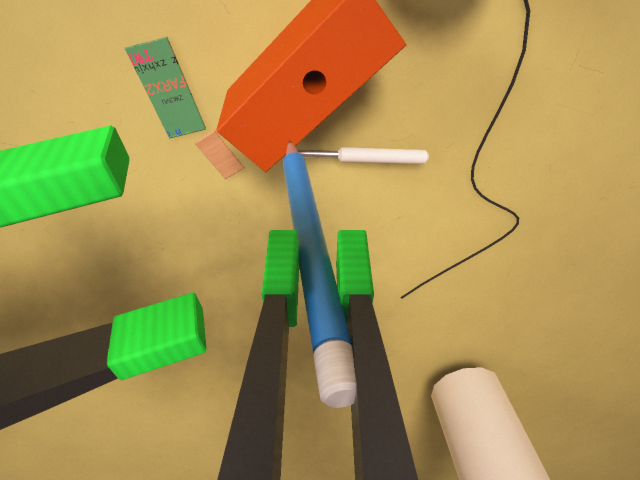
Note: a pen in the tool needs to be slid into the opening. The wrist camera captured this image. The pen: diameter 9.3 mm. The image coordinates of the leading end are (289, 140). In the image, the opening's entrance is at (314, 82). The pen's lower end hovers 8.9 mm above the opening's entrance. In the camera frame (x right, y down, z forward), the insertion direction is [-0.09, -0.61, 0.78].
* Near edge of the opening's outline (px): (312, 70)
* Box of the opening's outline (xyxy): [302, 70, 326, 94]
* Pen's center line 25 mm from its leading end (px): (295, 168)
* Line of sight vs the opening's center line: 17.8 degrees
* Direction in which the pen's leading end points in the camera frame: [-0.15, -0.62, 0.77]
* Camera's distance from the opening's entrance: 17.9 cm
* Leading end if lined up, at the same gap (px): (316, 89)
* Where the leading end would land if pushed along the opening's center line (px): (288, 132)
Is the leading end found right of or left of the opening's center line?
Left
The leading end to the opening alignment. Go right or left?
Right
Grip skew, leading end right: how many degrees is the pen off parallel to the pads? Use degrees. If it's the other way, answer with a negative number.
-8.5
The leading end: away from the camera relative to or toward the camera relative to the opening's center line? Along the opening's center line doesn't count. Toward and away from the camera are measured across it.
Away
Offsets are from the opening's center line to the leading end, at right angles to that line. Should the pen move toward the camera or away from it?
toward
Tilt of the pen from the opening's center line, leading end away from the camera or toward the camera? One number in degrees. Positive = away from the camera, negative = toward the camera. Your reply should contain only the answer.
-1.4
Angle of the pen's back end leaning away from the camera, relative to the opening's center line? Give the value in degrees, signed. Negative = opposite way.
1.4
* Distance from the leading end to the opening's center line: 25.6 mm
